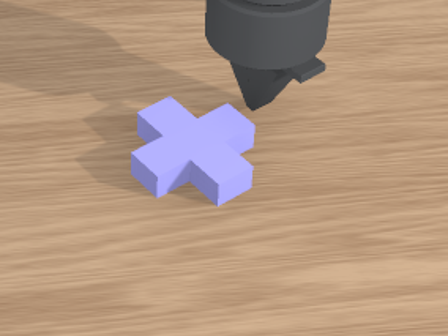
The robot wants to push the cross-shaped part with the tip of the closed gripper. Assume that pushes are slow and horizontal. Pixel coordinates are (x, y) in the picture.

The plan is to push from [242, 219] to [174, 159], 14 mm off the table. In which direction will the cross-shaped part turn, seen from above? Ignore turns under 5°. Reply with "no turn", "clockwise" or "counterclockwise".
clockwise
